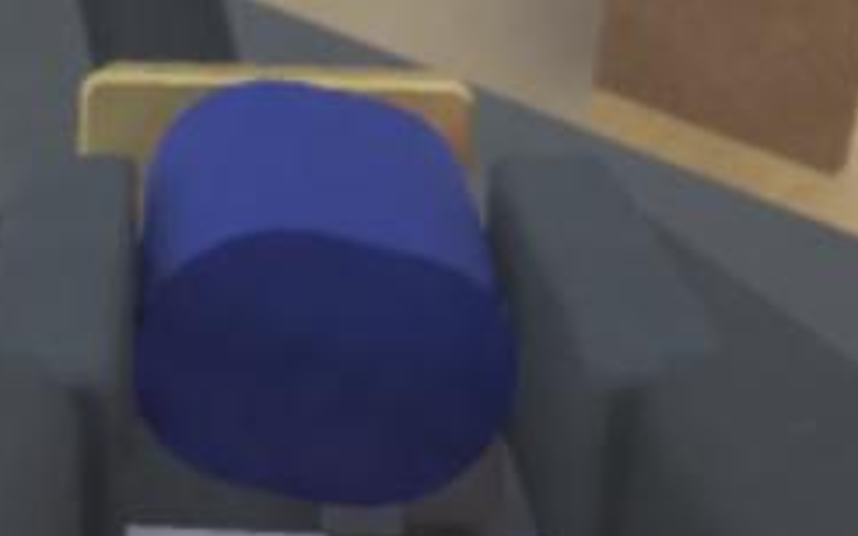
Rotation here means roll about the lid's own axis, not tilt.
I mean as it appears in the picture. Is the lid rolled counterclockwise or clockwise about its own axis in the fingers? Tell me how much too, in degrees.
15° clockwise
